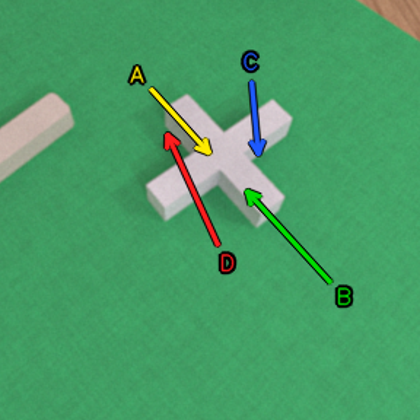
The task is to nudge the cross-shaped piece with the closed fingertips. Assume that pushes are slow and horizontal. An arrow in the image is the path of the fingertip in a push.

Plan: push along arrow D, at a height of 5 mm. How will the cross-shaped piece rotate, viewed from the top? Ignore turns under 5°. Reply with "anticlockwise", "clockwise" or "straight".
clockwise
